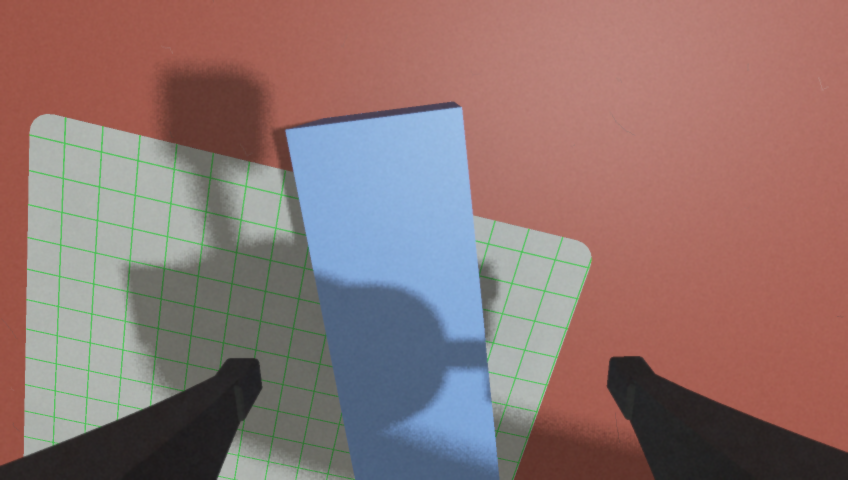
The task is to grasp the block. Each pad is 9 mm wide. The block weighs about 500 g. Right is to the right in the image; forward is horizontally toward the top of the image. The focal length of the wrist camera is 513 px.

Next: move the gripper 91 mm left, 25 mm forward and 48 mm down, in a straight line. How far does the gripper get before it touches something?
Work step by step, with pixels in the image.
Path of the gripper's tip: (433, 373) to (197, 248)
Height above the table: 95 mm to 47 mm
After 73 mm, a finger hits the block at (411, 266).
Answer: About 73 mm

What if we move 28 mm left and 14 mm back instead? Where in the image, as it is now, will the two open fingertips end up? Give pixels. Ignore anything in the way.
(177, 412) and (513, 411)

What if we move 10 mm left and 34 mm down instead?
(264, 324) and (550, 322)

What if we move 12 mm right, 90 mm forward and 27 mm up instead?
(239, 65) and (756, 58)
